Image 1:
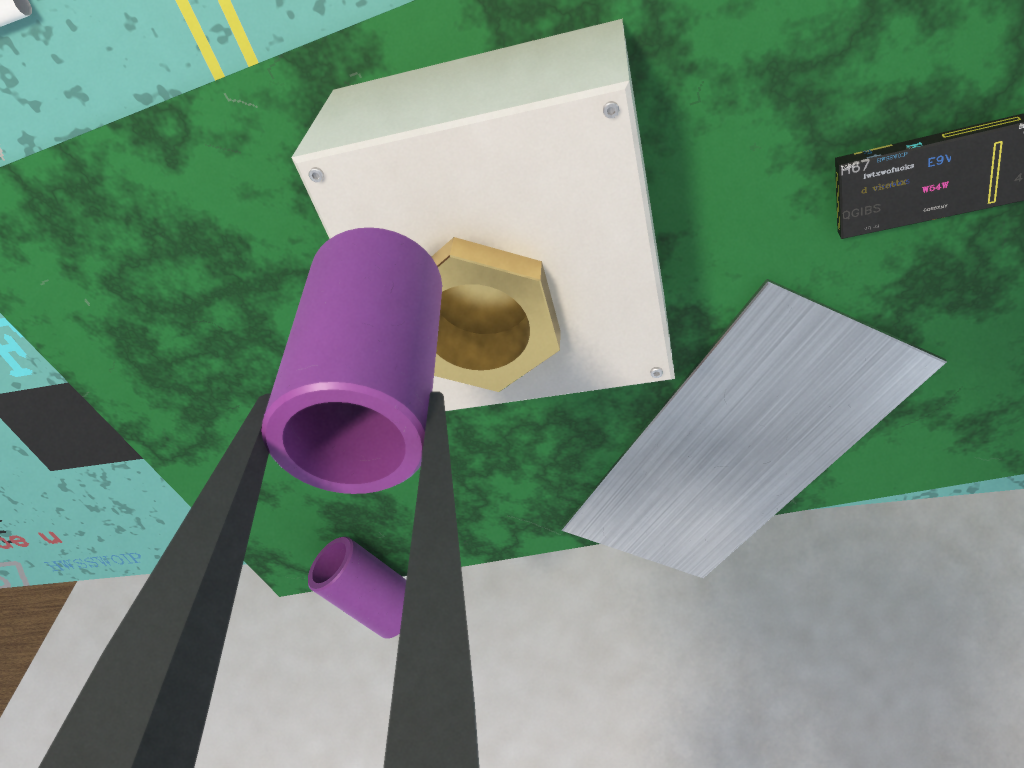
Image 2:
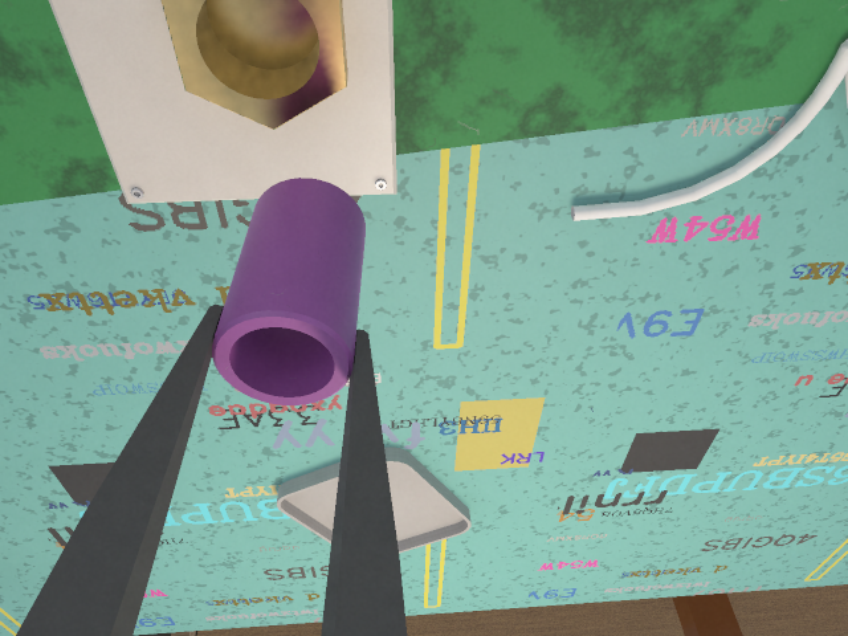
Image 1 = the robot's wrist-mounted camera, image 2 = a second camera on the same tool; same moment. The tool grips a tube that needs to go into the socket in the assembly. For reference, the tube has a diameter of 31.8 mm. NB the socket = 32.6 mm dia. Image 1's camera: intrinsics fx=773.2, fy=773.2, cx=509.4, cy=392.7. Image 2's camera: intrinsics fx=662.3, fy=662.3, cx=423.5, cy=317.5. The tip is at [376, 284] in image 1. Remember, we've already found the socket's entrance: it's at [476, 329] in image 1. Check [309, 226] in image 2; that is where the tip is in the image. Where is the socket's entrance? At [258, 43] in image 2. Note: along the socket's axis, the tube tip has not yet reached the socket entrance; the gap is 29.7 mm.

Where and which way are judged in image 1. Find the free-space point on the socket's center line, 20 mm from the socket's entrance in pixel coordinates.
[468, 372]
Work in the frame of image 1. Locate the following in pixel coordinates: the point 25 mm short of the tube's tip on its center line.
[363, 351]
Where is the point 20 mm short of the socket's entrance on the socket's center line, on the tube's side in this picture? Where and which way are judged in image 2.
[250, 78]
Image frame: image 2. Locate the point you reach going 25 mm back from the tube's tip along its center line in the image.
[298, 284]
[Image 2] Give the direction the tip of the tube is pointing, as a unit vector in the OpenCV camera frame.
[-0.01, -0.69, 0.72]
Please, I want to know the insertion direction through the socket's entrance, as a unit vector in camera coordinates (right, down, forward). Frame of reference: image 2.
[-0.07, -0.72, 0.69]
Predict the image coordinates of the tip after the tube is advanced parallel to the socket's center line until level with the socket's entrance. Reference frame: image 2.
[314, 167]
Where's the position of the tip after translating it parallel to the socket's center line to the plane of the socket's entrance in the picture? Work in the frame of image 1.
[398, 221]
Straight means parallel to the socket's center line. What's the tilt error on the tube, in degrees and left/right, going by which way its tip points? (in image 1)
5° left
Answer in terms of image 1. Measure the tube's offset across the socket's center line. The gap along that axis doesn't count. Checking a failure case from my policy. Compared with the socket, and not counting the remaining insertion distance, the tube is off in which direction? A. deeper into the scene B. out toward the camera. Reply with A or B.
B
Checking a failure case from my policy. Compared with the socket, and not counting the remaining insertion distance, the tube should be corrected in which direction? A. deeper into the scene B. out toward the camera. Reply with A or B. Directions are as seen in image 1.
A
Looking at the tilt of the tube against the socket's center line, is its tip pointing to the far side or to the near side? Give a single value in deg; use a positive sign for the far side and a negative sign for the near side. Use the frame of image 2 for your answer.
1
